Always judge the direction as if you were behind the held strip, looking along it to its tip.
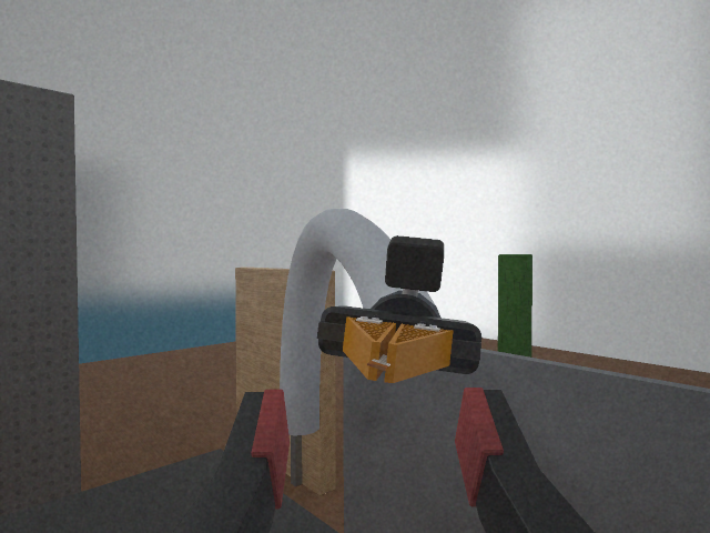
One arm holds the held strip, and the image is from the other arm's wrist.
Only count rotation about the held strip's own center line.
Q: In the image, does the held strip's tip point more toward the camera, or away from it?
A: Toward
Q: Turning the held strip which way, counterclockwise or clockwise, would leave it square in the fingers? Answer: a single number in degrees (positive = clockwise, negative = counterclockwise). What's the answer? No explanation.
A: 9
